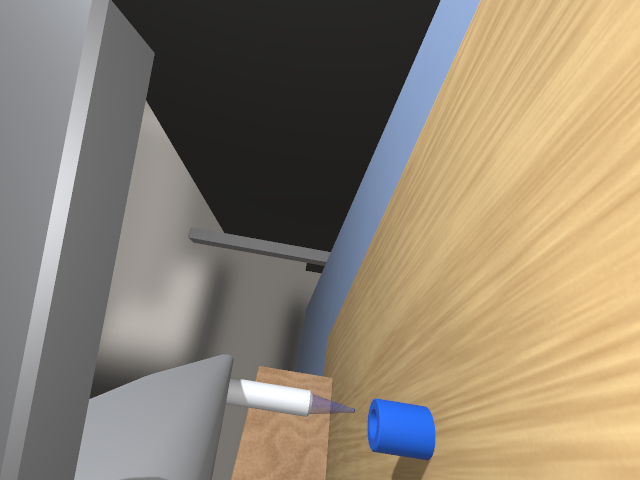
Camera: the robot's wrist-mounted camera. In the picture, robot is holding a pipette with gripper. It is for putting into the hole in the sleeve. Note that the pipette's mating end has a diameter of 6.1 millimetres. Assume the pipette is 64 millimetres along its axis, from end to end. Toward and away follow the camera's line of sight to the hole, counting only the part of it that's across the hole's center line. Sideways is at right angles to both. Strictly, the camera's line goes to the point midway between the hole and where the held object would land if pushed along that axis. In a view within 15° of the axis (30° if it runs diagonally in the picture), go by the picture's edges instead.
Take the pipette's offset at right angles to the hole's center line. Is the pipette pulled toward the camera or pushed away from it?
pushed
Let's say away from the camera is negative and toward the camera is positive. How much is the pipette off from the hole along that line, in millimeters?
-5.9 mm
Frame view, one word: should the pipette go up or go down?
down
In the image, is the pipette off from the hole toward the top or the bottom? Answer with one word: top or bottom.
top
